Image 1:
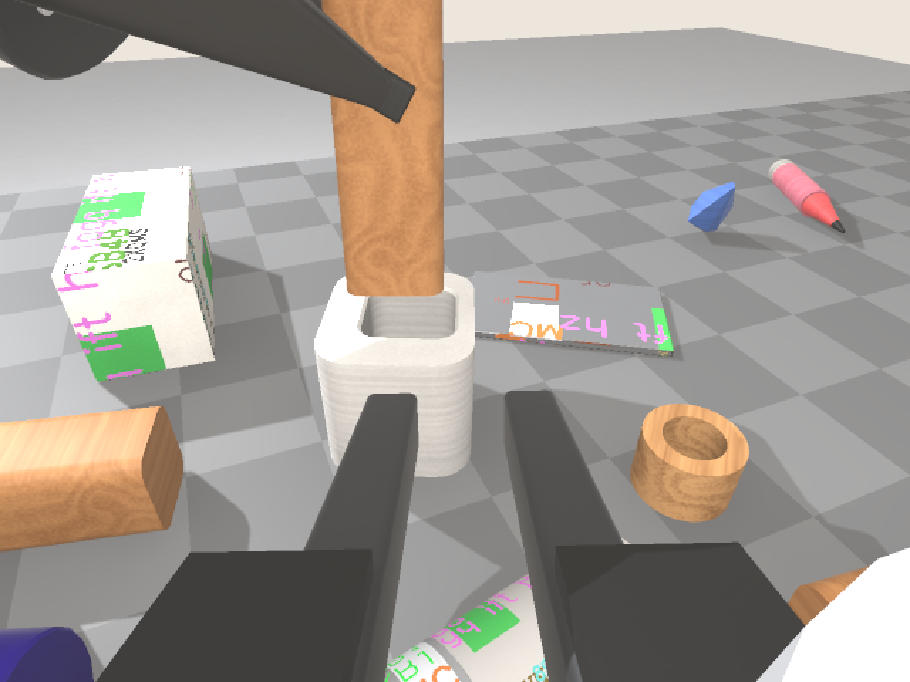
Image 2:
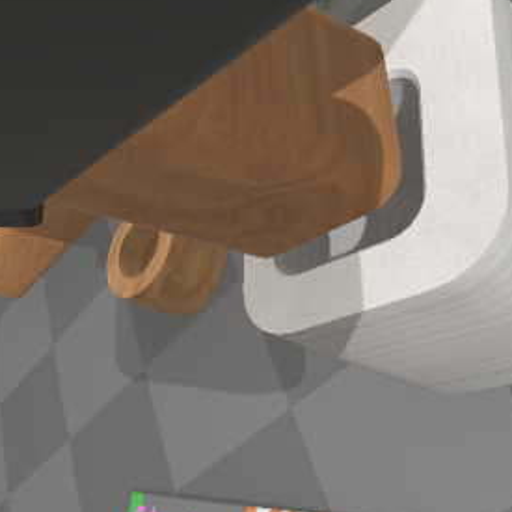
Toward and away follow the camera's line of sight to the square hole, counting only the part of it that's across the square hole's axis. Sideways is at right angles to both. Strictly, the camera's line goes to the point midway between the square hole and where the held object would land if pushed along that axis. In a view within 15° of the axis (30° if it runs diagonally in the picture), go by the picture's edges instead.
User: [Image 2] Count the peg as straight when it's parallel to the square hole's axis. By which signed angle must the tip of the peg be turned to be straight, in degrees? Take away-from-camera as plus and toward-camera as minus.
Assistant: -6°
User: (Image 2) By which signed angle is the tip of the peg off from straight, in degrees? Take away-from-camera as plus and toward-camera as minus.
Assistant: +6°
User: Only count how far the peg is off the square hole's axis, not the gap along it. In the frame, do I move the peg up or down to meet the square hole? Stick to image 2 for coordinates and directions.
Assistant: down
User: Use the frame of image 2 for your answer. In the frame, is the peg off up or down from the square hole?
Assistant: up
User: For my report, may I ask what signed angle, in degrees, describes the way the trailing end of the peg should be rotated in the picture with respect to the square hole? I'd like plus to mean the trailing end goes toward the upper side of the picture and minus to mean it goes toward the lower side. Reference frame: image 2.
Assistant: +5°
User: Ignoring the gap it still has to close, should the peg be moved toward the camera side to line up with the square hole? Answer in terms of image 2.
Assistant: No
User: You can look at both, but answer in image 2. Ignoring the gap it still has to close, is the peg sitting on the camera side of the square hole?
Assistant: Yes
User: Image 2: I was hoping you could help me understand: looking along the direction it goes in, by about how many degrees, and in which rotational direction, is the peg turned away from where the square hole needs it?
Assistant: 2° counterclockwise
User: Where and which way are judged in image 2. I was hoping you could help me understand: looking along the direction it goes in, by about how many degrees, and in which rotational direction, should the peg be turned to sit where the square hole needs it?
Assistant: 2° clockwise
